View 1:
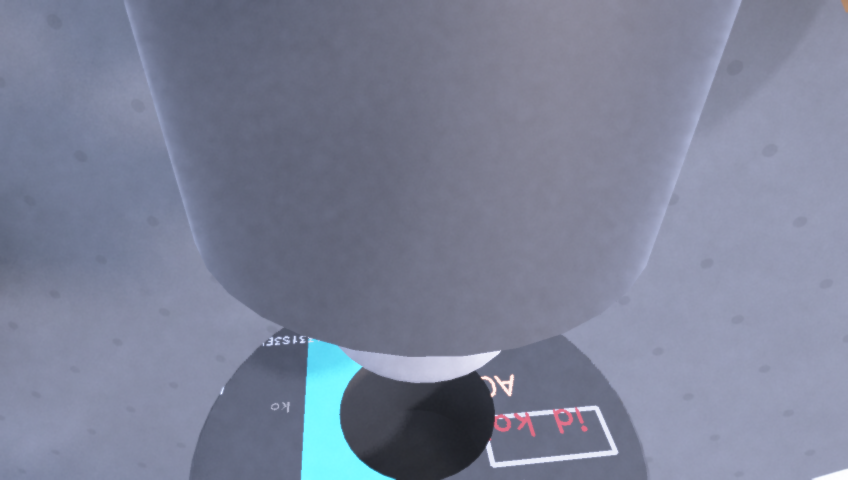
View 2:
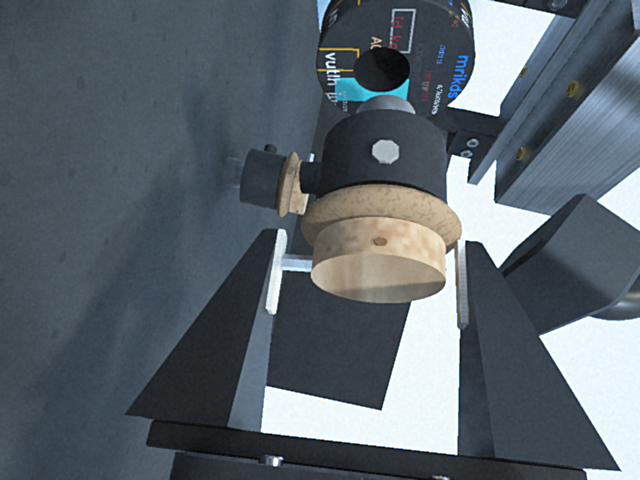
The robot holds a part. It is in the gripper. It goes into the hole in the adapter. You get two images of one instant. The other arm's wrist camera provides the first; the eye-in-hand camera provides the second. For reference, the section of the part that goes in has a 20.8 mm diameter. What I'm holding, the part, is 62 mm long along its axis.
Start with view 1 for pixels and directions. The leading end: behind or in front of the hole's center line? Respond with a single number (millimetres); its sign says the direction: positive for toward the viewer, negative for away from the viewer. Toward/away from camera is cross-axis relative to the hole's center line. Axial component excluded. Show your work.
View 1: leading end at (420,308), hole at (417,407)
View 2: leading end at (385,115), hole at (381,71)
Let g be the gap along the axis, d the offset away from view 1's camera, and s the offset to the right in view 1
s ≈ 0.0 mm
In view 1 it looks 10.3 mm out along the axis: 0.57 g + 0.82 d = 10.3
In view 2 it looks 14.4 mm out along the axis: 0.67 g - 0.11 d - 0.74 s = 14.4
Solving: g = 21.1 mm, d = -2.1 mm
So: 2.1

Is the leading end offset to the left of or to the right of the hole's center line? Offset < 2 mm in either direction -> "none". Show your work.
Leading end at (420,308), hole at (417,407)
Gap along the axis ≈ 21.3 mm
Pushed straight in, it lands at (416,421)
Its miss has a component of 0.2 px to the left
Scale that way ≈ 7.43 px/mm
Offset = 0.2 / 7.43 = 0.0 mm
So: none

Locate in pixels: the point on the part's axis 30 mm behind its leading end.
(429,27)

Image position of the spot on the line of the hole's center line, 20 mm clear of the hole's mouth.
(421,302)

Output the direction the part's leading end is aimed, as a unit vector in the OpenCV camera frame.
[-0.02, 0.79, 0.61]

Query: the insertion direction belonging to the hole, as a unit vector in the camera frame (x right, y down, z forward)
[-0.03, 0.79, 0.61]

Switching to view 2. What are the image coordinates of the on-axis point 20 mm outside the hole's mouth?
(378,112)

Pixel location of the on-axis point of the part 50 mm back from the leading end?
(378,243)

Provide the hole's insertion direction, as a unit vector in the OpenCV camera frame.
[0.10, -0.89, 0.44]

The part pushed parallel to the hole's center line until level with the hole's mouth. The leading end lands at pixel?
(387,72)

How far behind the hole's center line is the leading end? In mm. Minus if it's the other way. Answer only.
0.4
